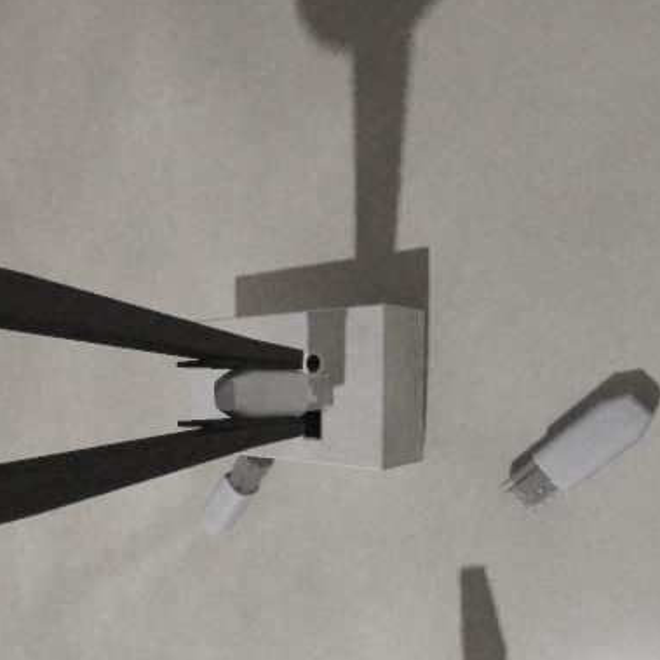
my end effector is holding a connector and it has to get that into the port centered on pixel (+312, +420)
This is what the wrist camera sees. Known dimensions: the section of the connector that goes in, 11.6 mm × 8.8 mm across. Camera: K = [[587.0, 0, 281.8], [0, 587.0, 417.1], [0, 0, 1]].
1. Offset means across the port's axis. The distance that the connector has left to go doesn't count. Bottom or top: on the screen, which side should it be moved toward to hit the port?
bottom
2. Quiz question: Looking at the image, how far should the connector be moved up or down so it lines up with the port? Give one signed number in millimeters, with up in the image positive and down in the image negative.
-9 mm
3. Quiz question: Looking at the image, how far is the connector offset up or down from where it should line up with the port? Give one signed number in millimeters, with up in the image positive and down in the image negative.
+9 mm
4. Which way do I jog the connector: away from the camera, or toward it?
away
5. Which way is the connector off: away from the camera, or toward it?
toward
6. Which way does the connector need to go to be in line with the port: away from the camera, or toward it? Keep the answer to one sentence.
It needs to go away from the camera.
